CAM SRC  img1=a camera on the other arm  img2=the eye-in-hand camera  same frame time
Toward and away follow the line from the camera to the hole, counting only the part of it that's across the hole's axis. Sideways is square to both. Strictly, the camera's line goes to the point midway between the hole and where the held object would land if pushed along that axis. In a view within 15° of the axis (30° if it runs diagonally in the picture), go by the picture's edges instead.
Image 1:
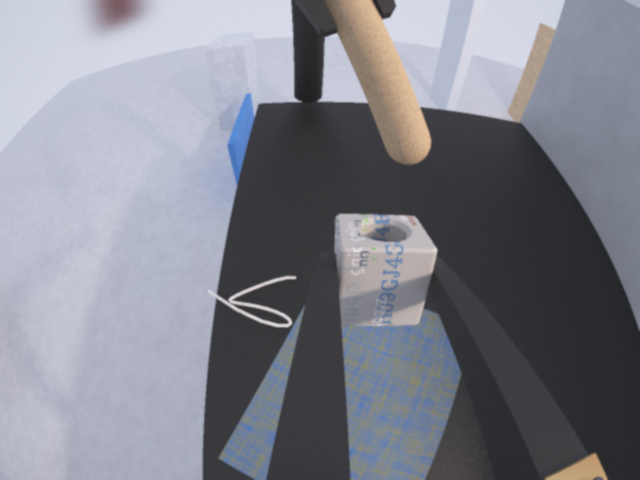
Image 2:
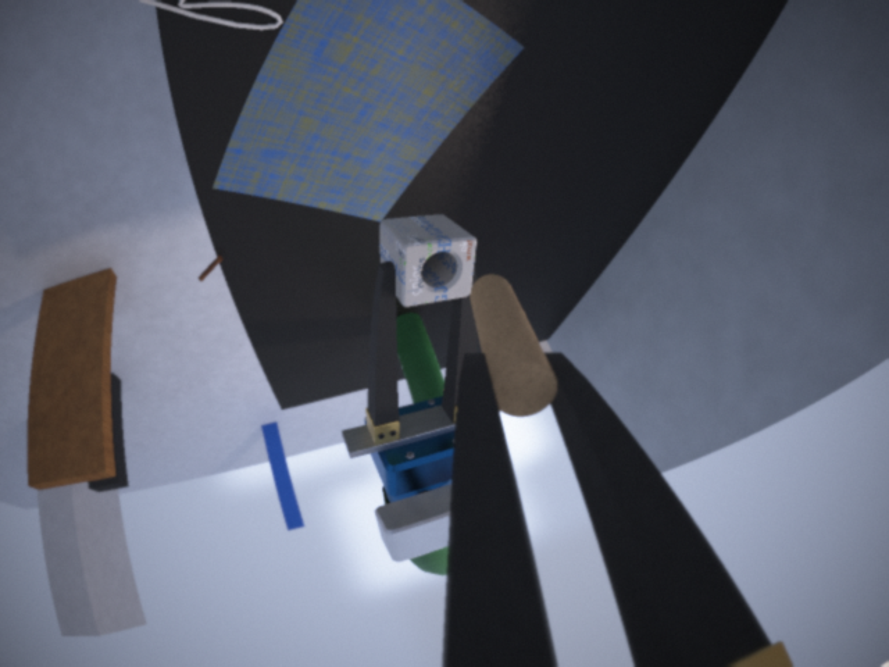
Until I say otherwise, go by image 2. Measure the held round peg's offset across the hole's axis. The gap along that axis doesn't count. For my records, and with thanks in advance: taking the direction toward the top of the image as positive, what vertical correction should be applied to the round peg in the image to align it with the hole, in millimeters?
-10 mm

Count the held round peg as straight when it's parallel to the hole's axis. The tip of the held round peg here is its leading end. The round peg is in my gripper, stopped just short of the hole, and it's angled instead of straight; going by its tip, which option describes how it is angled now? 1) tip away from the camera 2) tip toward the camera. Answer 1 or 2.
1

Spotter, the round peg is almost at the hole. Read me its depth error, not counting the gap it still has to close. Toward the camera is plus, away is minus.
-6 mm

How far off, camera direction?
6 mm too far from the camera.

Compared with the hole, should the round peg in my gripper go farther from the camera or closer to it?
It should go closer to the camera.
